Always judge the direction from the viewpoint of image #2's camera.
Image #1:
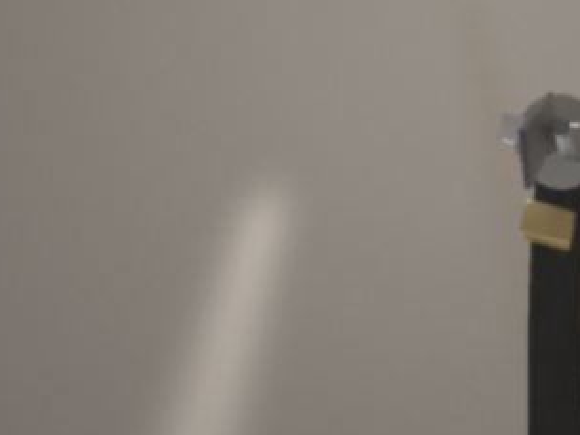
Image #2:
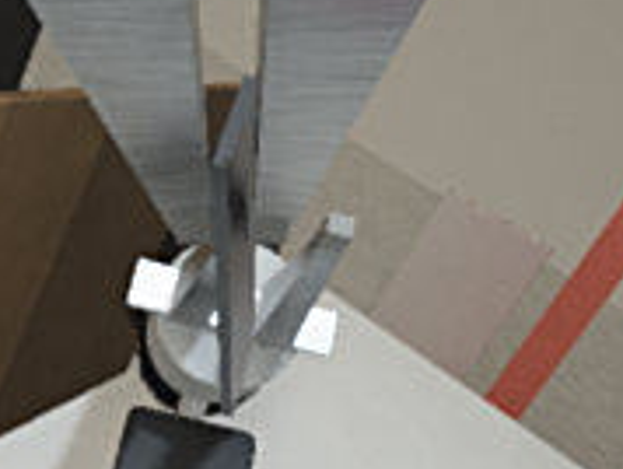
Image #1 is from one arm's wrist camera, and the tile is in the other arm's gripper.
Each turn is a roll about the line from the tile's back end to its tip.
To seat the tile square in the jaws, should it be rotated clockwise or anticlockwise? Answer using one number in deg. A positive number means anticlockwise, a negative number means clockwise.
16
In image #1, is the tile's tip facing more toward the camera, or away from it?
toward
